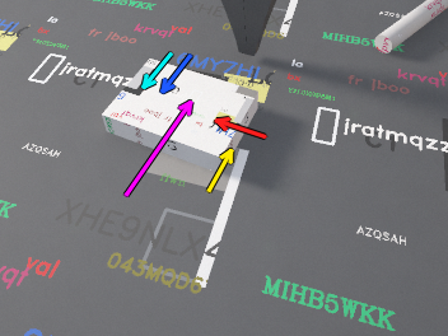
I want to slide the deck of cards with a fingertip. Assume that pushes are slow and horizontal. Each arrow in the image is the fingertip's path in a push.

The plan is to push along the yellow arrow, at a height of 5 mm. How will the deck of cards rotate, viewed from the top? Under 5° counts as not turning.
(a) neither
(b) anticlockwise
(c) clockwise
b
